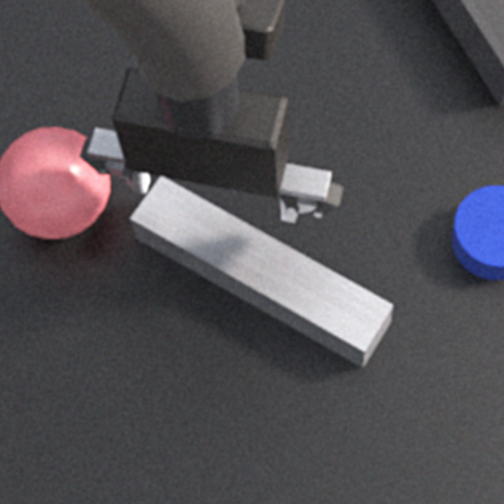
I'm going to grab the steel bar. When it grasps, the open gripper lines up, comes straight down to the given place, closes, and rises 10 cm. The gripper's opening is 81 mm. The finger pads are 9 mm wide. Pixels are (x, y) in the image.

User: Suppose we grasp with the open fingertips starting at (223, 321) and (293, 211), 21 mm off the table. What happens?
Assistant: It's held firmly, and lifts cleanly.
